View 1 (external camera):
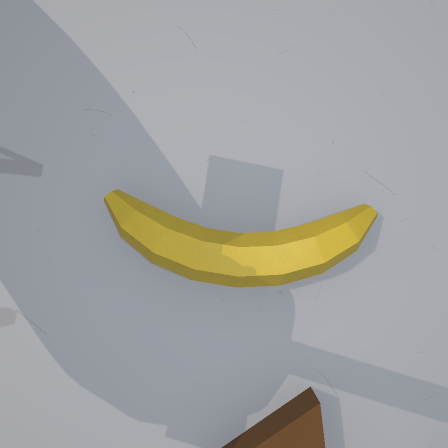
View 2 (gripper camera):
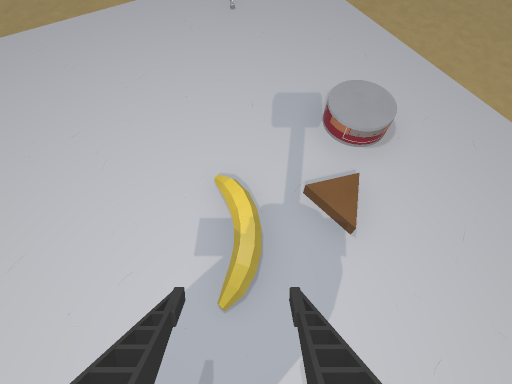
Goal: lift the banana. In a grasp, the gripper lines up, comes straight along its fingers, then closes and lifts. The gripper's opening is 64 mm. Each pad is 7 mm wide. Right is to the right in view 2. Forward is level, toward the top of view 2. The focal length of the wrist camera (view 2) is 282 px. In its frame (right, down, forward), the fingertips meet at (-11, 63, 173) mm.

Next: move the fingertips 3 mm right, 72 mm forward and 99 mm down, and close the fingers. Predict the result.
It's held firmly, and lifts cleanly.

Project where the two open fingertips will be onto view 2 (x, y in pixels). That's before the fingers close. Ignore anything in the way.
(216, 238) and (277, 238)

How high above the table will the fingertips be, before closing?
7 mm
